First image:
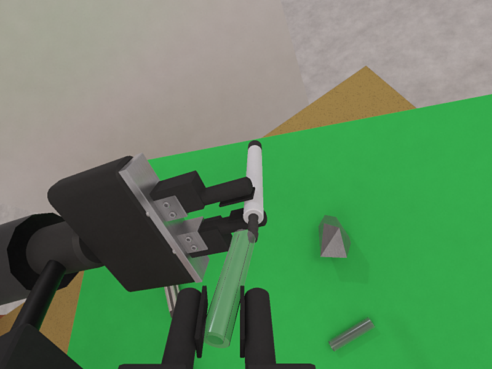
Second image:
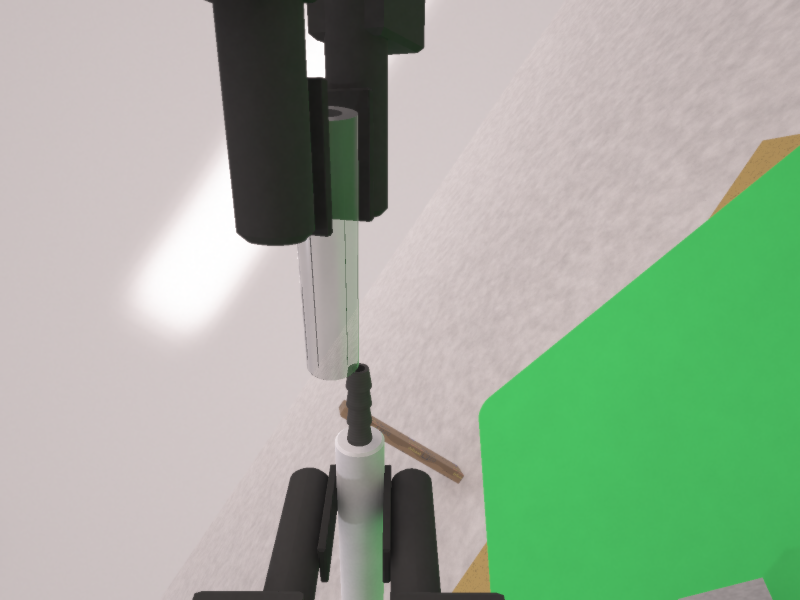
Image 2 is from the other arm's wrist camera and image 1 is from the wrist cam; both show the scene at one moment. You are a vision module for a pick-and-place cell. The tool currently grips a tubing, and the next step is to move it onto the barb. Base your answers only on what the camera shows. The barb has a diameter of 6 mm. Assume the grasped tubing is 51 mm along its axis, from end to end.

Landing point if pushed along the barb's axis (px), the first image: (244, 233)
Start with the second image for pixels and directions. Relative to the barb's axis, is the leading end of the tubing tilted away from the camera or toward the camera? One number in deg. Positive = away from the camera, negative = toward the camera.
+11
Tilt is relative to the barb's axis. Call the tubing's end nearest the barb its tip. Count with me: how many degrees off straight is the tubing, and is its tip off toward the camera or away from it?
11 degrees, away from the camera.
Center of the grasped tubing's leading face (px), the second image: (332, 363)
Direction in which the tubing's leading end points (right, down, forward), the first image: [0.21, -0.57, 0.79]
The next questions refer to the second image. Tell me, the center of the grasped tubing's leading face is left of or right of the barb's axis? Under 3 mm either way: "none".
Left
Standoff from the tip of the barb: 2.5 mm
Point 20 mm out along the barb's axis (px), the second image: (356, 283)
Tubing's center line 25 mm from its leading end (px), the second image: (328, 261)
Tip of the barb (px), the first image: (252, 239)
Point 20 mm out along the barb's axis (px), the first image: (252, 269)
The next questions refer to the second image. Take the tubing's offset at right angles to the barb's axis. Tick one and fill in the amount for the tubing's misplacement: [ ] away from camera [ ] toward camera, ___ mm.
Toward camera, 1.7 mm
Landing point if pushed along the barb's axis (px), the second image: (333, 373)
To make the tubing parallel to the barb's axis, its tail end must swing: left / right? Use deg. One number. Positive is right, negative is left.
0
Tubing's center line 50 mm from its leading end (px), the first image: (215, 336)
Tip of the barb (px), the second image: (358, 368)
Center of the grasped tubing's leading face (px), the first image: (244, 236)
